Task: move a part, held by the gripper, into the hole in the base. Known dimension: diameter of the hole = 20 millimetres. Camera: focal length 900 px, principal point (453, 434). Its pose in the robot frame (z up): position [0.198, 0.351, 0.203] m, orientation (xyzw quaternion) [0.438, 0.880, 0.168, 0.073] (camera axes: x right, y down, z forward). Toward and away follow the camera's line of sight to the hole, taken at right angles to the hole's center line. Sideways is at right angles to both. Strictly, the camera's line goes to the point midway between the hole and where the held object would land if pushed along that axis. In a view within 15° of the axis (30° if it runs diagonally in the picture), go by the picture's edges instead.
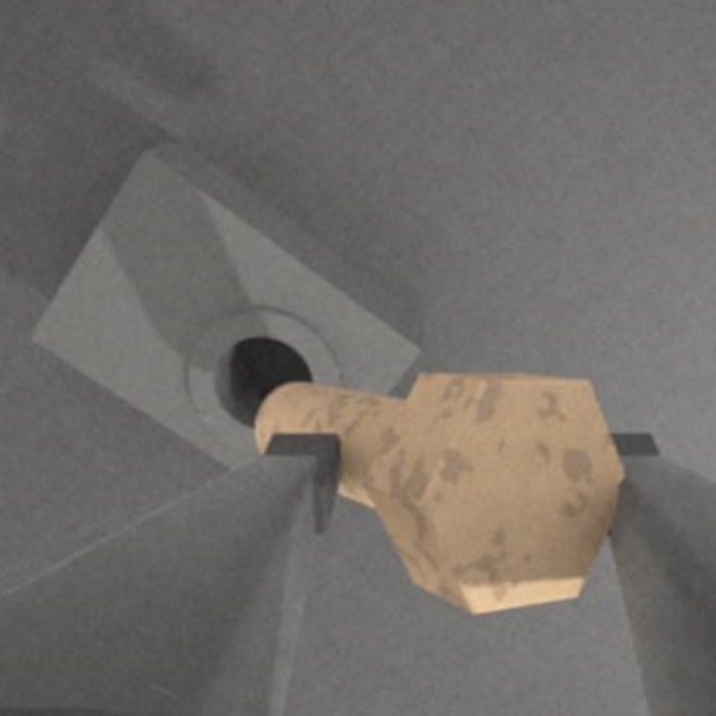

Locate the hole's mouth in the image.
(263, 384)
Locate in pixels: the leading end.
(296, 426)
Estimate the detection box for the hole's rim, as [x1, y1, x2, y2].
[214, 336, 313, 430]
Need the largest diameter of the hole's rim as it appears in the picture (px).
101
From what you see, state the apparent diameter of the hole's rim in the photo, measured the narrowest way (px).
92
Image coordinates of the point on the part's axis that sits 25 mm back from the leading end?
(356, 444)
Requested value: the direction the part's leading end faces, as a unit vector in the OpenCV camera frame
[-0.53, -0.12, 0.84]
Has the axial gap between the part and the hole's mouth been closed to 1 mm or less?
no
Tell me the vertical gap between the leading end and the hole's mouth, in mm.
18.1
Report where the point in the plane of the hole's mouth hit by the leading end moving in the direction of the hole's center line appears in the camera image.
(309, 395)
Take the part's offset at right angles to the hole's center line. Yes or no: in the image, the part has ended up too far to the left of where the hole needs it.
No
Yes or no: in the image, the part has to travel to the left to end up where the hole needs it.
Yes
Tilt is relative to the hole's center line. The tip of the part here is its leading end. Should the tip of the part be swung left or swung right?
It should be swung right.
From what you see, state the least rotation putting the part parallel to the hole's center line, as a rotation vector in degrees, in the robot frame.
[18, 28, 0]
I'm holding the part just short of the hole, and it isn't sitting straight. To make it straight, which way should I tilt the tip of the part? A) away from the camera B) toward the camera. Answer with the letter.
B
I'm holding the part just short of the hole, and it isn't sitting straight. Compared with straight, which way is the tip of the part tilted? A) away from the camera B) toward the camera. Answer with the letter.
A
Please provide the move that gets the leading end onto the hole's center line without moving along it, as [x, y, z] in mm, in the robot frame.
[3.6, -8.7, 0.0]
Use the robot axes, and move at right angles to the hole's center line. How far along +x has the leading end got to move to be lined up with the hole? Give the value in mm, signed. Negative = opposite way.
+3.6
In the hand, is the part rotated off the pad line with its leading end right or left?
left
